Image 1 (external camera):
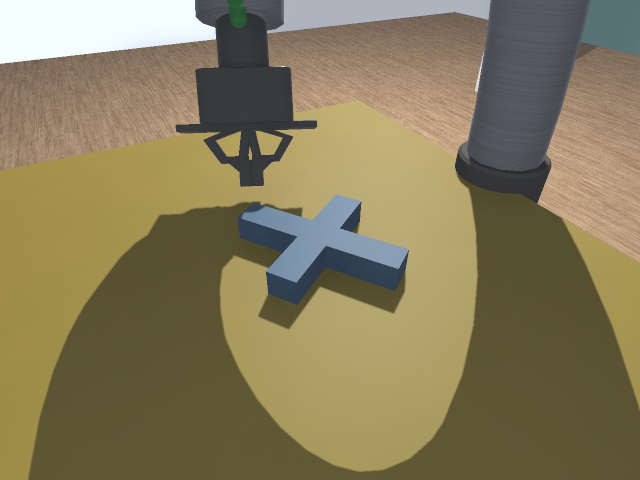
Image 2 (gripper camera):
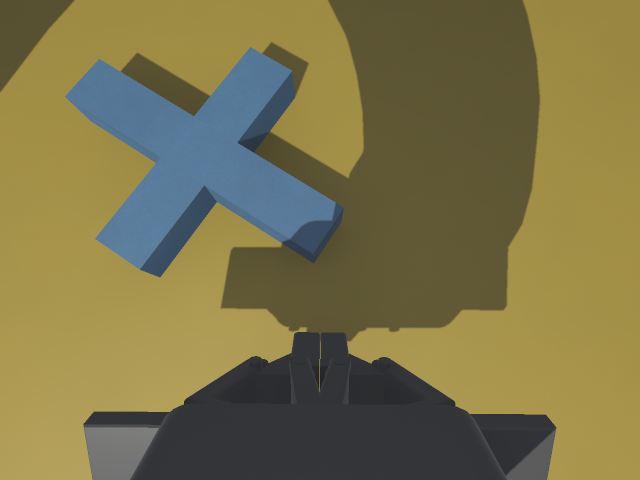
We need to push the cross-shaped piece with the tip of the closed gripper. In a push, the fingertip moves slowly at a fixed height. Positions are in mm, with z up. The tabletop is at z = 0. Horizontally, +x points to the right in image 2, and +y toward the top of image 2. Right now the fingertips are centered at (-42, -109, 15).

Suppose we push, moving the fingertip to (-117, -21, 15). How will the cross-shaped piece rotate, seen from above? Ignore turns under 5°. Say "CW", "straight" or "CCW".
CW

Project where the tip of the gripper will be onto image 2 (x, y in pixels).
(155, 147)

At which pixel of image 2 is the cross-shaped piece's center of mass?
(205, 160)

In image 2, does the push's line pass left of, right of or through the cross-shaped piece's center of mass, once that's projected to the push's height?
Left of it
